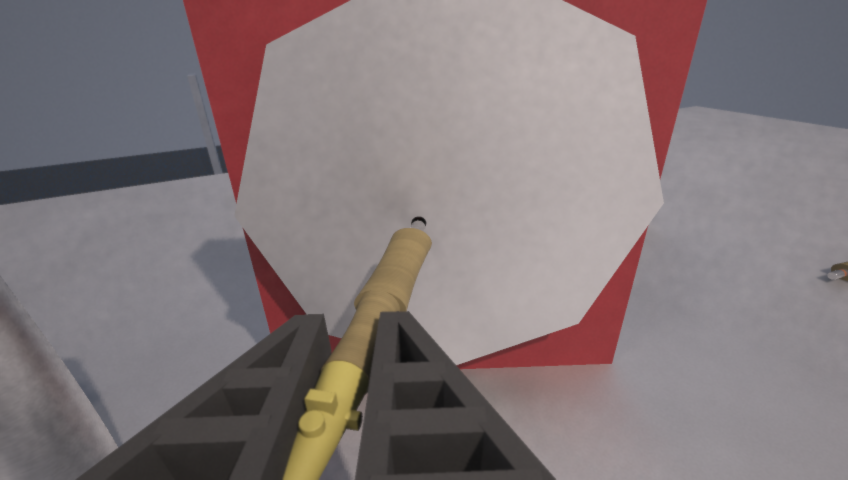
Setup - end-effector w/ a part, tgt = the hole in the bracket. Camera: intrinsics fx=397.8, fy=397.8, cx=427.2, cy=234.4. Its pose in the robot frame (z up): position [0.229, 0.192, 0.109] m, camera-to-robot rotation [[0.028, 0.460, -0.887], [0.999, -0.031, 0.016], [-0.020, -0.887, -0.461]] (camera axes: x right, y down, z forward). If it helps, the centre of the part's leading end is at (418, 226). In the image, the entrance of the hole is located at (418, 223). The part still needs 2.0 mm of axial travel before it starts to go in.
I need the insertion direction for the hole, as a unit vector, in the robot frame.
[-1.00, 0.00, 0.00]

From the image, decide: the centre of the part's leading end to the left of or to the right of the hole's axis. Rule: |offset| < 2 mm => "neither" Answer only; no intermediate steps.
neither

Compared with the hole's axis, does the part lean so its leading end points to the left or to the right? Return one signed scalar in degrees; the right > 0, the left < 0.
12

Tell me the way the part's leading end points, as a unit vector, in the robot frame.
[-0.98, 0.22, -0.01]

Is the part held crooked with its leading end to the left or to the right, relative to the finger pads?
Right

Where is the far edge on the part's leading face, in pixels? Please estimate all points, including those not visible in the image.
(418, 232)

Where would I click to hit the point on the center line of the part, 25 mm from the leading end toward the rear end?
(393, 278)

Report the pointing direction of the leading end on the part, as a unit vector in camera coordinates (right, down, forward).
[0.19, -0.45, 0.87]

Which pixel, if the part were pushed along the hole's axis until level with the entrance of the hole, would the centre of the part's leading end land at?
(418, 223)

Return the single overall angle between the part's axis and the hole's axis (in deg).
12

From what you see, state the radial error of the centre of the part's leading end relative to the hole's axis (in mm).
0.0
